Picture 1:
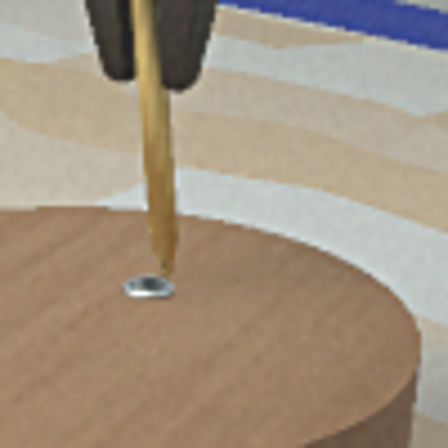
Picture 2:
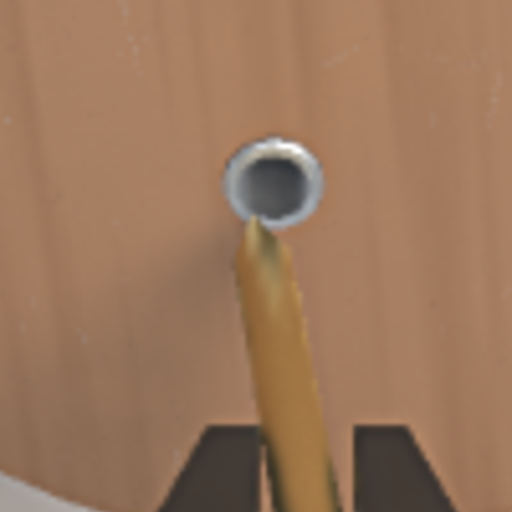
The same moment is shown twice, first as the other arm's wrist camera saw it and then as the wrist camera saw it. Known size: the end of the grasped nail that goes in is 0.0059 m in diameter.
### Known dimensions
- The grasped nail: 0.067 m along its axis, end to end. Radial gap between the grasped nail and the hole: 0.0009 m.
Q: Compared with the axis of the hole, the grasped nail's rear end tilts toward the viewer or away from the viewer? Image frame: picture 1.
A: Away
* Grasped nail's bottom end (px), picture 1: (167, 280)
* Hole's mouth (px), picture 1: (149, 284)
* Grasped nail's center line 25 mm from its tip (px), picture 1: (158, 159)
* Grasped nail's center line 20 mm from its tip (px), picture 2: (272, 319)
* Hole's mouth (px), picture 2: (273, 187)
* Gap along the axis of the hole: 0 mm
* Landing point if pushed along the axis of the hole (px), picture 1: (167, 281)
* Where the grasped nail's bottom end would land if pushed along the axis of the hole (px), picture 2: (254, 218)

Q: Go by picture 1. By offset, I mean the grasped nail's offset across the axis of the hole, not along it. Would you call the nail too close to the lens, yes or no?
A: No

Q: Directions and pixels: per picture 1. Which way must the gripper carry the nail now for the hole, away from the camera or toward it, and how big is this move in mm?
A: Toward the camera, 2 mm.
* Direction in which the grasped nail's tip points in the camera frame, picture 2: [-0.11, -0.41, 0.91]
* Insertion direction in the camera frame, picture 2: [0.00, -0.43, 0.90]
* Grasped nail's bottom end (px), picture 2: (254, 219)

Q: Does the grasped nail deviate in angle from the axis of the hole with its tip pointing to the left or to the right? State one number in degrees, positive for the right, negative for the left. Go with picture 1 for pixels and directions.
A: 6

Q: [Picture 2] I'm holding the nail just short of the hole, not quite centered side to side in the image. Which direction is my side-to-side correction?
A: Rightward.
